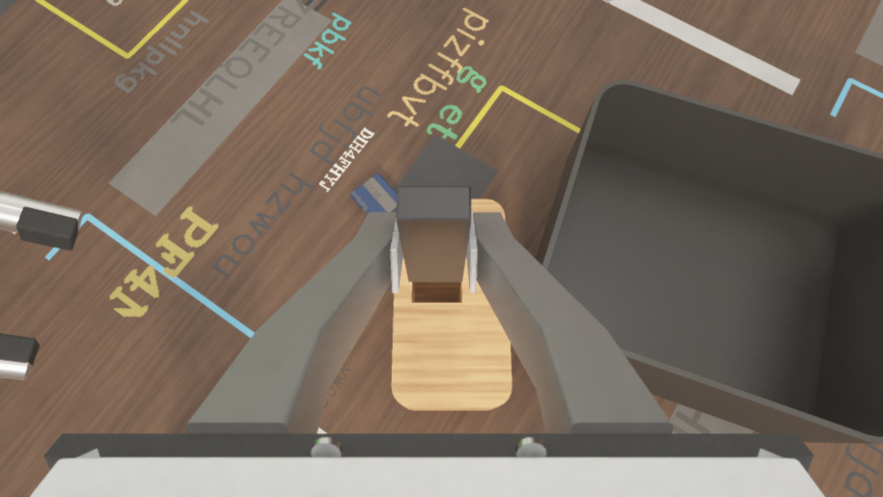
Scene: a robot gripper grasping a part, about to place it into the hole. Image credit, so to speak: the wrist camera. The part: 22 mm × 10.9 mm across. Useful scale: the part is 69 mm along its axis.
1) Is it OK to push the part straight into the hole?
Yes. It's lined up and straight, so guide it straight in.
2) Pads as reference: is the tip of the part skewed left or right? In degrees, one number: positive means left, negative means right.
0
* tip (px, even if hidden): x=435, y=269
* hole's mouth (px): x=436, y=289
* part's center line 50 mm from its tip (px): x=434, y=225
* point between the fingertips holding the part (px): x=434, y=232
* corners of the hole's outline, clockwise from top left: x=412, y=276, x=461, y=276, x=462, y=302, x=411, y=302
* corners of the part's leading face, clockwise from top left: x=410, y=258, x=460, y=258, x=460, y=281, x=410, y=280
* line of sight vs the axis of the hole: 14 degrees
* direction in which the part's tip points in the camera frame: [0.00, 0.33, 0.94]
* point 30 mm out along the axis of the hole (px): x=436, y=271
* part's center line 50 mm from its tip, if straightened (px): x=434, y=226
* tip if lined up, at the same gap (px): x=436, y=269
